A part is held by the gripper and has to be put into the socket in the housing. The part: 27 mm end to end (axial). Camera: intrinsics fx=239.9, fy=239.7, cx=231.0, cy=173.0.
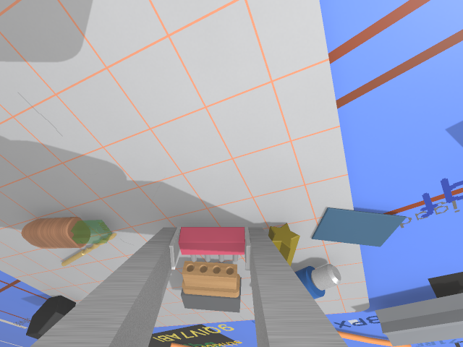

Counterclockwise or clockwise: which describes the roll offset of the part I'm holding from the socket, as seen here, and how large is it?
Counterclockwise, 4°.
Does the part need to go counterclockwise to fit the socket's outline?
No
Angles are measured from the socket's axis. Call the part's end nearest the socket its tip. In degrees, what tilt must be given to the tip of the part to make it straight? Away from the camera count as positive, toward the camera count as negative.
-3°
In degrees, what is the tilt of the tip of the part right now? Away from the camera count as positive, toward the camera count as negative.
+3°
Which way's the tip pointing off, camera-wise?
Away from the camera.
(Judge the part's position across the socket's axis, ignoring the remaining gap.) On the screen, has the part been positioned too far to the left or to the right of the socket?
It has been positioned too far to the right.
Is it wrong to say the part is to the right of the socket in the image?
No
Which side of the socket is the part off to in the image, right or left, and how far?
Right, 3 mm
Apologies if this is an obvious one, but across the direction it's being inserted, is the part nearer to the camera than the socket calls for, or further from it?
further
